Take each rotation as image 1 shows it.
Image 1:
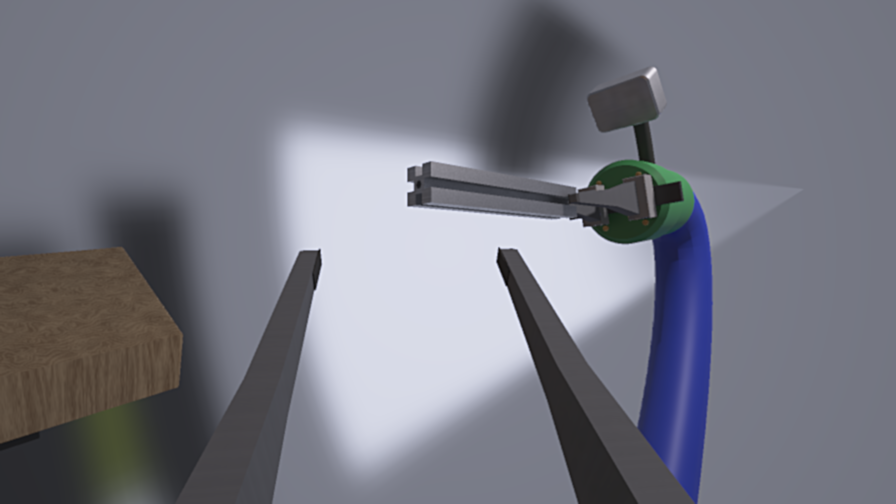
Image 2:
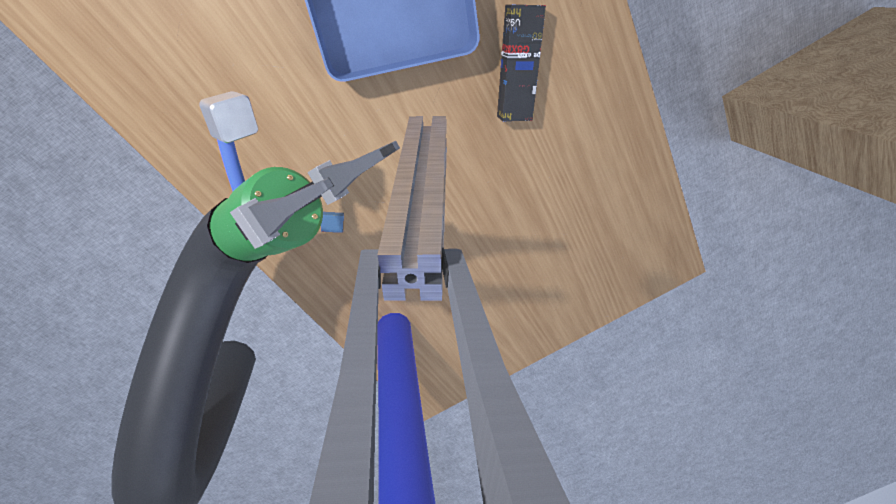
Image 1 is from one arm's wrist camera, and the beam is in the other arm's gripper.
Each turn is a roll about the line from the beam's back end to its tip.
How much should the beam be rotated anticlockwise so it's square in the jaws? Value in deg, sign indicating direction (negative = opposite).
5
